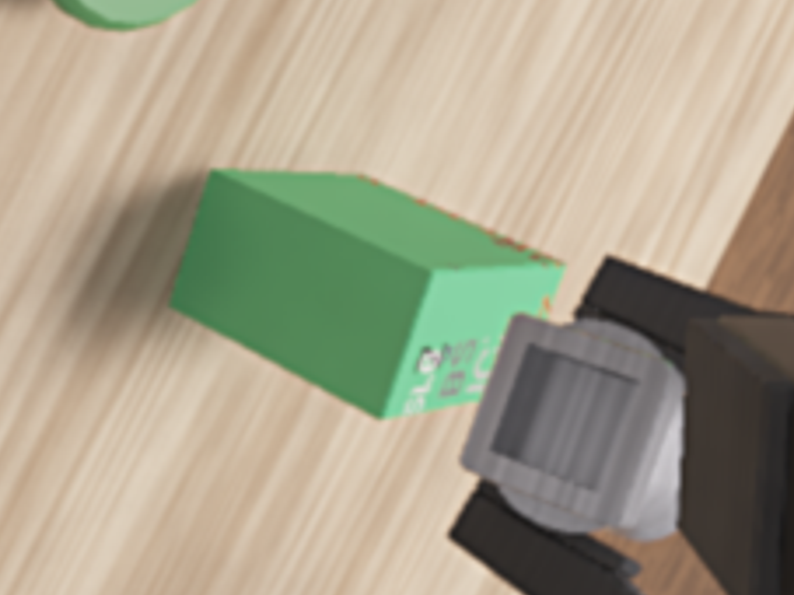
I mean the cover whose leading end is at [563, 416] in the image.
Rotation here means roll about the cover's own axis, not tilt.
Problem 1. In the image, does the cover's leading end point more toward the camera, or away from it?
toward

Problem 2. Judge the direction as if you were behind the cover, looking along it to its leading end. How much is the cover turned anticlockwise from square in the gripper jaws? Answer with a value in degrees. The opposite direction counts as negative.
-9

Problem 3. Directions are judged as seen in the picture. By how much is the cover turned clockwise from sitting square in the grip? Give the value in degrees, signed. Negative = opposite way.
-9
